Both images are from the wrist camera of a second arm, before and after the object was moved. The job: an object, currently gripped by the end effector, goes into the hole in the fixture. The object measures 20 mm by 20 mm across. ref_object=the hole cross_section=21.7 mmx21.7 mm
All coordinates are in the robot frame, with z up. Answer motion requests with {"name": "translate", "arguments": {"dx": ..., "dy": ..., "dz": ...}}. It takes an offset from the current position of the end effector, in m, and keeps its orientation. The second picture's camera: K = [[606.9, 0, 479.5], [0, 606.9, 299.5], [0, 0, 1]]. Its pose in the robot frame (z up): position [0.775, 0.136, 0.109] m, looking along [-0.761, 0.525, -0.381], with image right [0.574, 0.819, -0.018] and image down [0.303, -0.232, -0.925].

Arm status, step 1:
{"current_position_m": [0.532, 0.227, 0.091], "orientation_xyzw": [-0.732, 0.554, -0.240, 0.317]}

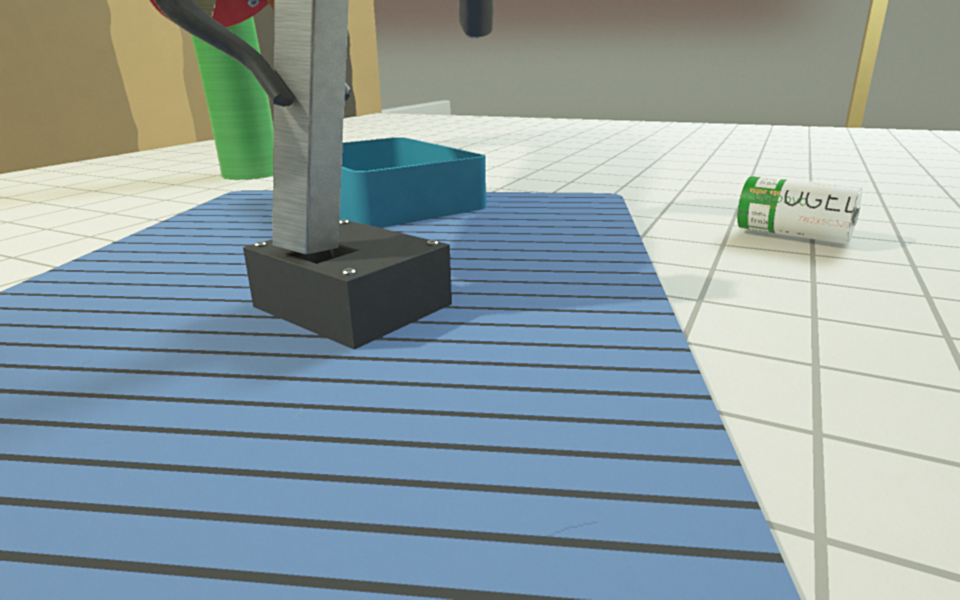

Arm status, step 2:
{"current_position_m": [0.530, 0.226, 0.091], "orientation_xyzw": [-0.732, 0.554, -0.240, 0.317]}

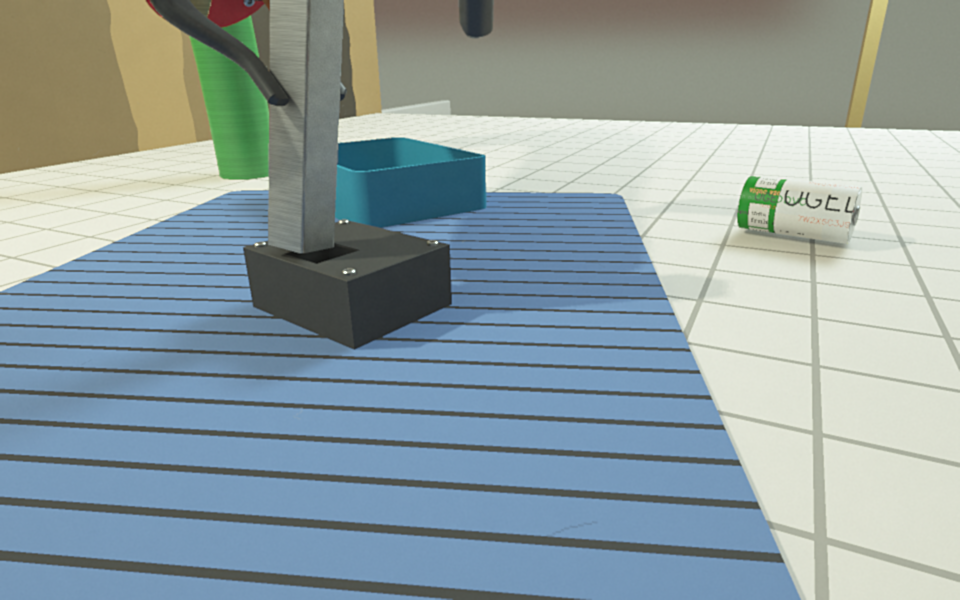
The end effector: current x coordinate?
0.530 m

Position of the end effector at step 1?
[0.532, 0.227, 0.091]
